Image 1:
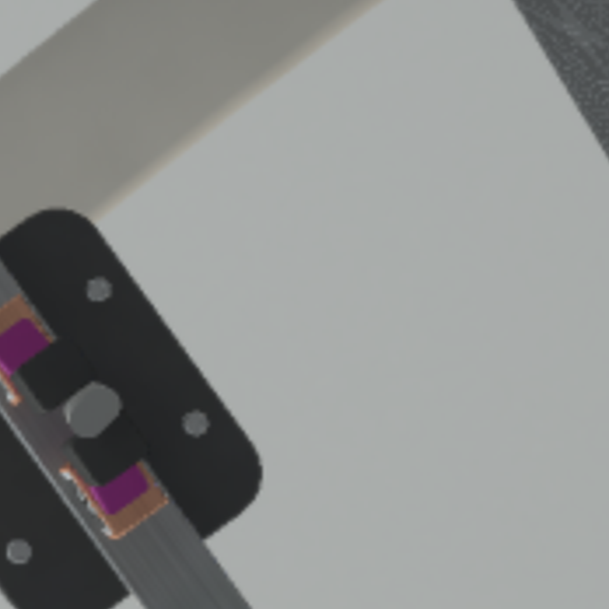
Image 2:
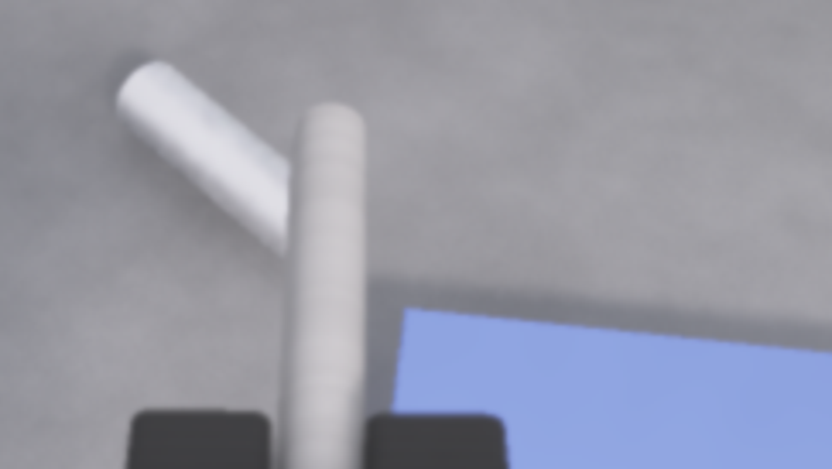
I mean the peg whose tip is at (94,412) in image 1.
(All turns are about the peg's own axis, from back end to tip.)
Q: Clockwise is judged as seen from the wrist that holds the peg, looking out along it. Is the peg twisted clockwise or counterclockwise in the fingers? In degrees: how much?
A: Clockwise, 10 deg

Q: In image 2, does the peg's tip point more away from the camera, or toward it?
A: Away

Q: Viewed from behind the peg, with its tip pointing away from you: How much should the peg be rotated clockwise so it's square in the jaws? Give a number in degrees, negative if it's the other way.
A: -10

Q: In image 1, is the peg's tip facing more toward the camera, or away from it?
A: Toward

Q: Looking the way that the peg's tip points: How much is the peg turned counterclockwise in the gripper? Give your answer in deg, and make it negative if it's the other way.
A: -10

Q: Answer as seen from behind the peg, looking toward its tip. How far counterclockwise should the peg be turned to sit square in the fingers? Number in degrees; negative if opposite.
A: +10
